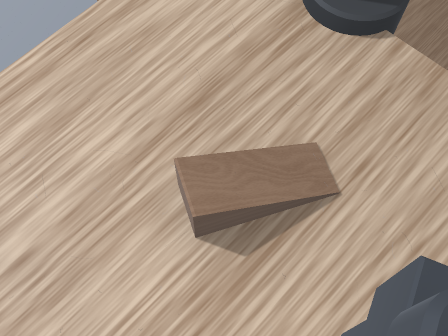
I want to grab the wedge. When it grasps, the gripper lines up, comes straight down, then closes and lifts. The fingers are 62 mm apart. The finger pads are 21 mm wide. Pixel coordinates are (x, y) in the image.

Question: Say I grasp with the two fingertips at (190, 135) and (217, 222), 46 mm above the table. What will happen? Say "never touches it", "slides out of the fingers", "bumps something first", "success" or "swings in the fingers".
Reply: never touches it
